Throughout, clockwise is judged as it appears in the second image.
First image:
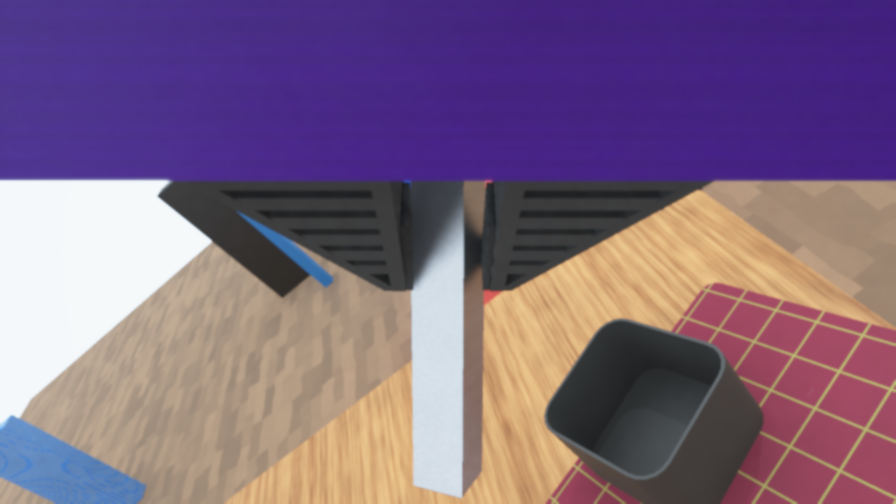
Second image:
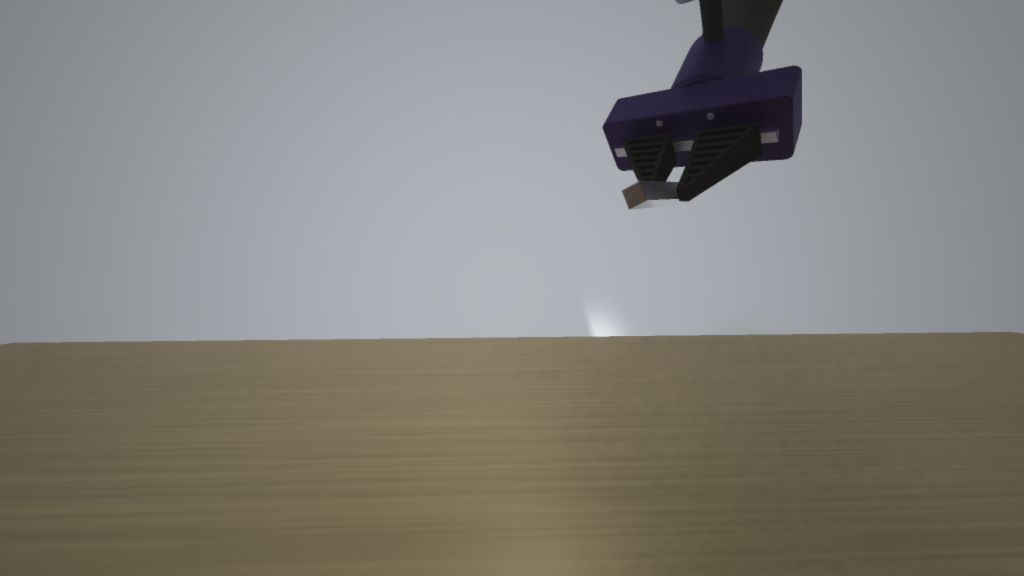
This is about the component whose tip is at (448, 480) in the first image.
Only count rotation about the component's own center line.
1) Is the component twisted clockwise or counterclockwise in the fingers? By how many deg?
Counterclockwise, 25°

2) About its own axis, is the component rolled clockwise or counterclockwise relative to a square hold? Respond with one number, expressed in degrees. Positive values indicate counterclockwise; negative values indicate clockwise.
25
